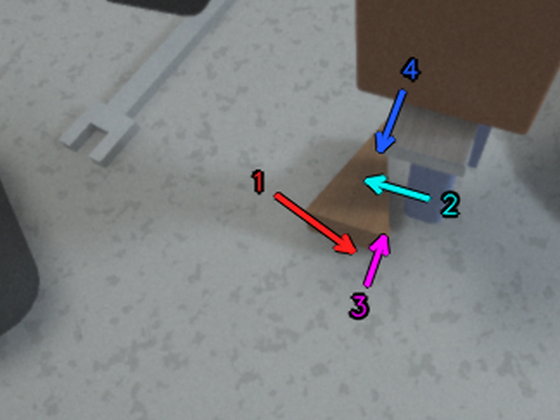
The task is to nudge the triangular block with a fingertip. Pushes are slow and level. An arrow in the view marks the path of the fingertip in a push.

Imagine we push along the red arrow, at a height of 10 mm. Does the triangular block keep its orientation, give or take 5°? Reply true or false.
false
